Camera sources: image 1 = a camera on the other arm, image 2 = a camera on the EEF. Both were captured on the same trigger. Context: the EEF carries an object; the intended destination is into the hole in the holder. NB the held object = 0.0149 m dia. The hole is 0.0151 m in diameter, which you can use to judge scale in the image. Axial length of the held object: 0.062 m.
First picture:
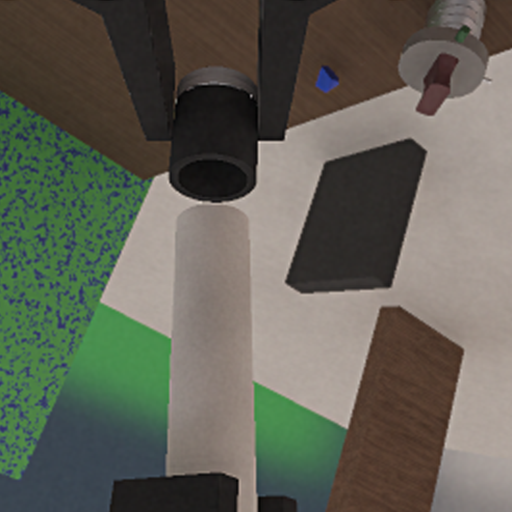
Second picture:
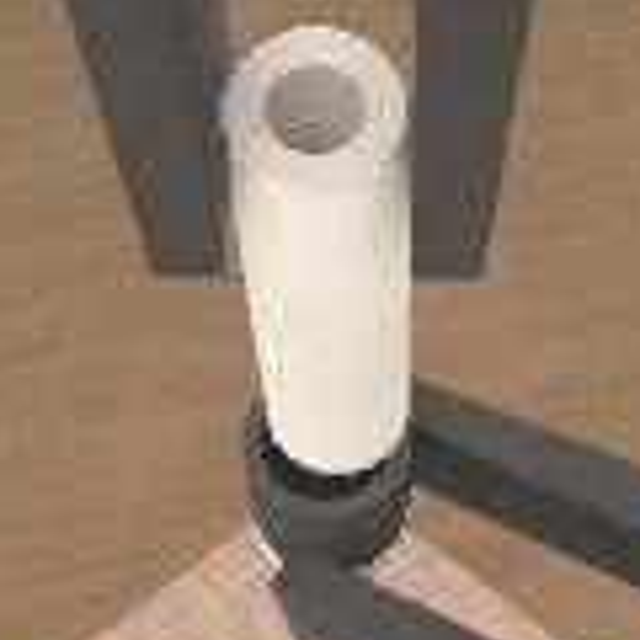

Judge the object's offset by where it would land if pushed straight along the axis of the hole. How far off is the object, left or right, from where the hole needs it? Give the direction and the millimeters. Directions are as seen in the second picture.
1.5 mm right
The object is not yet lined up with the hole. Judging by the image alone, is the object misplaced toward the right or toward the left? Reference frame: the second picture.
Toward the right
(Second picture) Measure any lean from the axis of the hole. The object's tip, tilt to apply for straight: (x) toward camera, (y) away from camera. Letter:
x
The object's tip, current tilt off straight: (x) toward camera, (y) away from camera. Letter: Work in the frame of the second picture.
y
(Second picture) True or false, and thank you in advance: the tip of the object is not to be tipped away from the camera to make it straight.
True
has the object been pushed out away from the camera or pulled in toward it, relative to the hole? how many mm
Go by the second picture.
pulled in toward the camera, 1.8 mm
